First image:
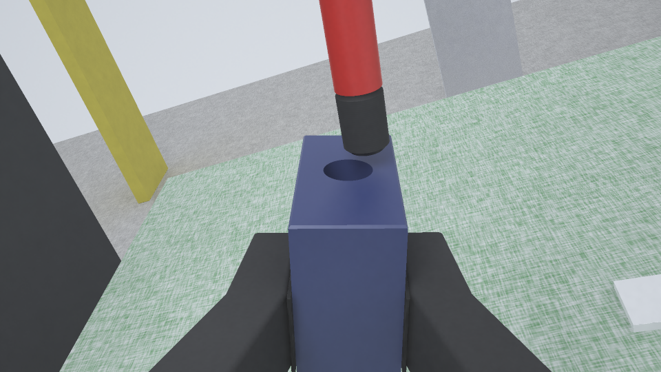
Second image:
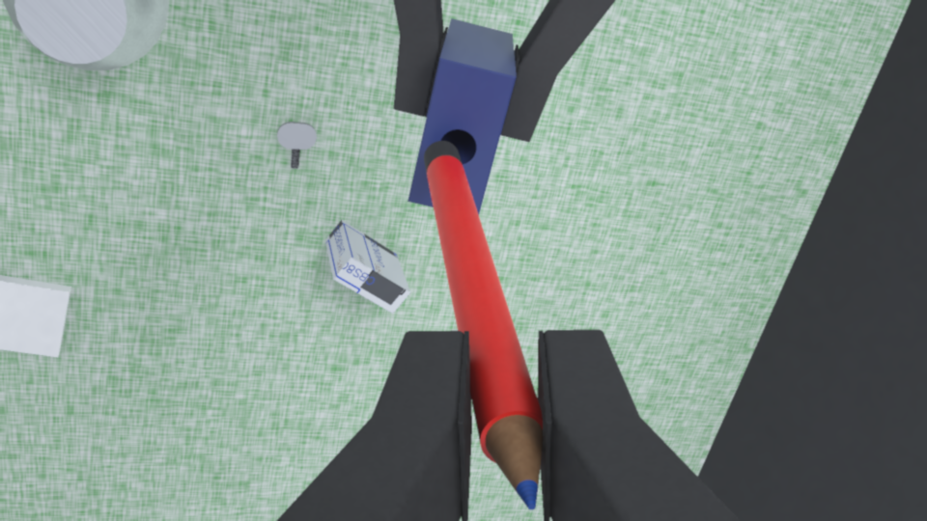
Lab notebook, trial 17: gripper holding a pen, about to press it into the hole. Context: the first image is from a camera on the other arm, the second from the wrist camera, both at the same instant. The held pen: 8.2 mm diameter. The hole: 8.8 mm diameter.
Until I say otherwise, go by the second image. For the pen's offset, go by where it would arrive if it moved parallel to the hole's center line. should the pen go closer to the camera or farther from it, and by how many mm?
closer to the camera, 1.7 mm
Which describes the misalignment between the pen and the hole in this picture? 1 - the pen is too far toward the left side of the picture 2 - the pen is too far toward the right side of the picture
1
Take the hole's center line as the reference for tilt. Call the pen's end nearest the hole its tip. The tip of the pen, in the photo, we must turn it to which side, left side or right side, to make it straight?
right
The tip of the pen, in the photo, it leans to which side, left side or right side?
left
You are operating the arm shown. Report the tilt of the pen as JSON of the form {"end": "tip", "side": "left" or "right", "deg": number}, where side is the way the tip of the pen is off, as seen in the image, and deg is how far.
{"end": "tip", "side": "left", "deg": 8}
